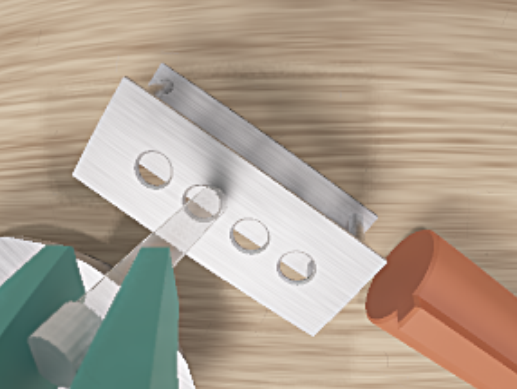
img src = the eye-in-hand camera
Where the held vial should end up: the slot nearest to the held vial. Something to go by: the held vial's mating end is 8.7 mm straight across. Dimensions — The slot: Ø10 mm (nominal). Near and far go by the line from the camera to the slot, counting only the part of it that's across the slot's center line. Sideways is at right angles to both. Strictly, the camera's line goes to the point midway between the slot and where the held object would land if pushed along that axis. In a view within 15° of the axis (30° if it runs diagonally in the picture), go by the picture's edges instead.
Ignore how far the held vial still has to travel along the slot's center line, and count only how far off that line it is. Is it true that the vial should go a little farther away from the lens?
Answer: Yes
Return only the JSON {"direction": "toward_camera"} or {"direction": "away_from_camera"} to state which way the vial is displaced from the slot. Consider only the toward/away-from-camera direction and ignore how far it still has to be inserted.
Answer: {"direction": "toward_camera"}
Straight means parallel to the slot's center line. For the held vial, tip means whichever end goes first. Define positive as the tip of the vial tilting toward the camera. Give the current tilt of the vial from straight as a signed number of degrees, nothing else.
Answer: 6
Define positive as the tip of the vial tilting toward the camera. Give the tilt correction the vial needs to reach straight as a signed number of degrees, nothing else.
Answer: -6
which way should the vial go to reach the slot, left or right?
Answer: left
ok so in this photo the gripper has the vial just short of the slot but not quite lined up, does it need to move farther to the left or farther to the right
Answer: farther to the left
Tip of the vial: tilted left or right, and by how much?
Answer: Right by 9°
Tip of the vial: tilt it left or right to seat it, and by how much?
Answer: Left by 9°
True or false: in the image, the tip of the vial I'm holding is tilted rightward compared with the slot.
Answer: True
